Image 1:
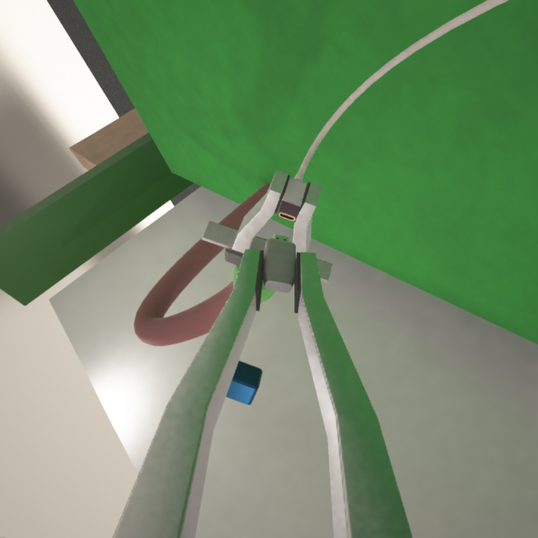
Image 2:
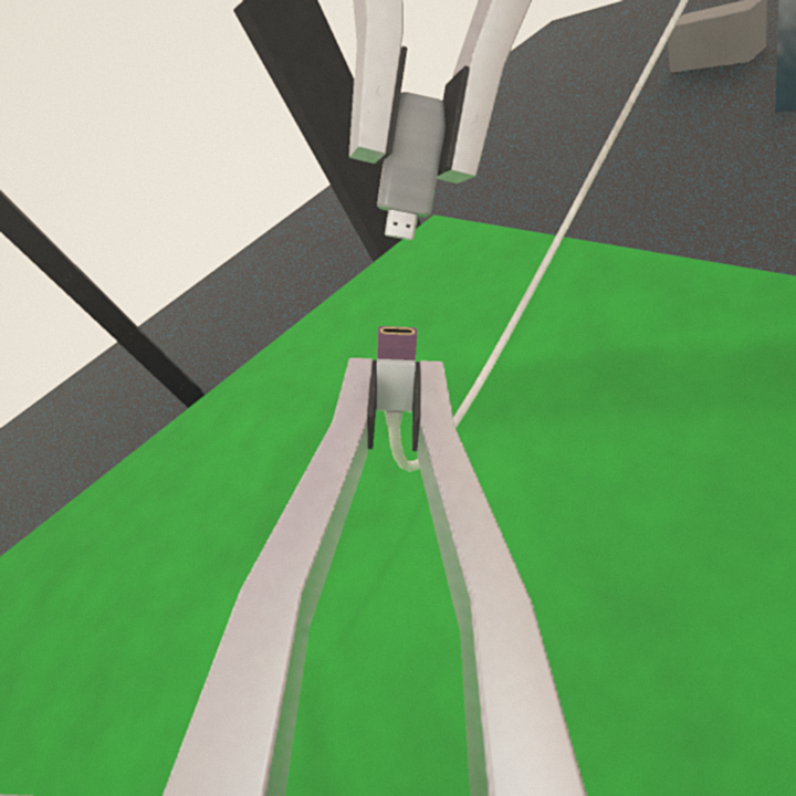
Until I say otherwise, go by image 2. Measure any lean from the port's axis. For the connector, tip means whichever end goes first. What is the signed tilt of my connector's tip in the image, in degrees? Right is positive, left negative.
-7°
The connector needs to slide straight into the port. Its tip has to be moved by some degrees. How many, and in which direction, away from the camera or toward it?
21 degrees, away from the camera.
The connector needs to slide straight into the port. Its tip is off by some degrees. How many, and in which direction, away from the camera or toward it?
21 degrees, toward the camera.
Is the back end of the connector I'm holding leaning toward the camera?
No.
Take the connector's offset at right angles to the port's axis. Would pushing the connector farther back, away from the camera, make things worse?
Yes
